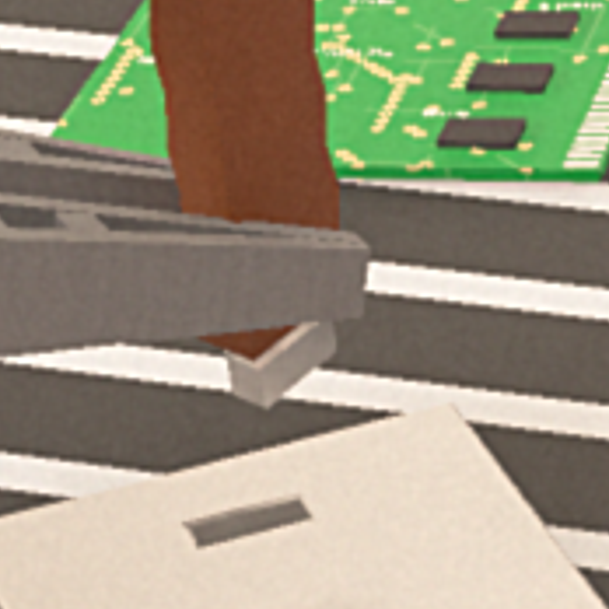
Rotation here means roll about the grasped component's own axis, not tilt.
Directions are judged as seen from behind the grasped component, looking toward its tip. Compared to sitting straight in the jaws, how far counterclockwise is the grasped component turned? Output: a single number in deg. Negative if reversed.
31
